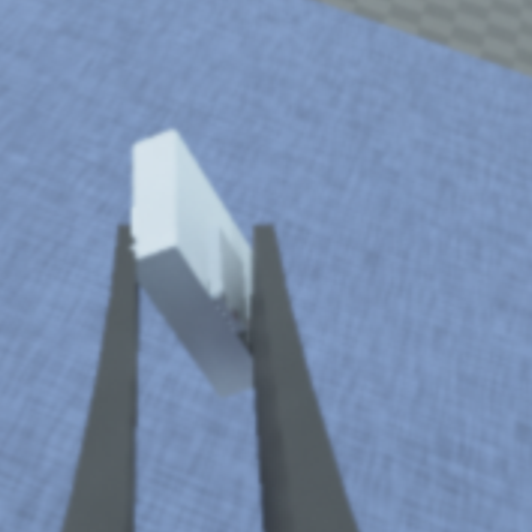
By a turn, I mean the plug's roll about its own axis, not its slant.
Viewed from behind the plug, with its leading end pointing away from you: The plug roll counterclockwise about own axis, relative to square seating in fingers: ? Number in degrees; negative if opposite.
+26.2
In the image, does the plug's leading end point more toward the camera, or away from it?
Away
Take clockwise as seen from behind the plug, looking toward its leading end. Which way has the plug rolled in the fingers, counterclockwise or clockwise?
Counterclockwise
